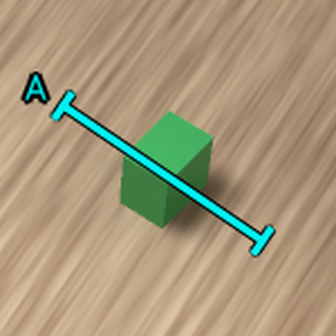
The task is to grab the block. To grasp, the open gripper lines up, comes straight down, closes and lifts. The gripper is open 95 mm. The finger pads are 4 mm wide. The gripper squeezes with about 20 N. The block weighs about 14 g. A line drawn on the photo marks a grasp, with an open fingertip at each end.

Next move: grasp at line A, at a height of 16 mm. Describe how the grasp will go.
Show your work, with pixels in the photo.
Open fingertips: (63, 105) and (262, 240)
Way in: clear.
The fingers overlap it by 11 mm from their tips.
Width at the pads: 19 mm
Once gripped, the pads press on it head-on.
Weight: about 14 g
Center of mass: (165, 169), 4 mm horizontally from the middle of where it's gripped
The pads can hold that.
Answer: It's held firmly, and lifts cleanly.
